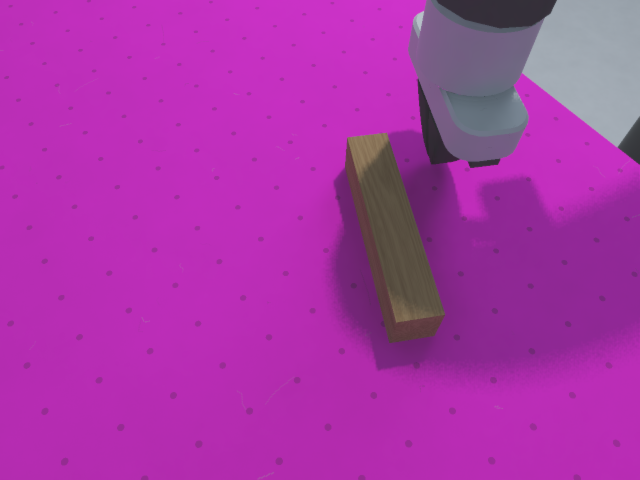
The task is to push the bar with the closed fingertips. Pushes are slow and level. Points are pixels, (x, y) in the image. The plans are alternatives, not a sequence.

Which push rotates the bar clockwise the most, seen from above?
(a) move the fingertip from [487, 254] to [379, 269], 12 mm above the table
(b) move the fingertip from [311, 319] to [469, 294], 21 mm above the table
(a)
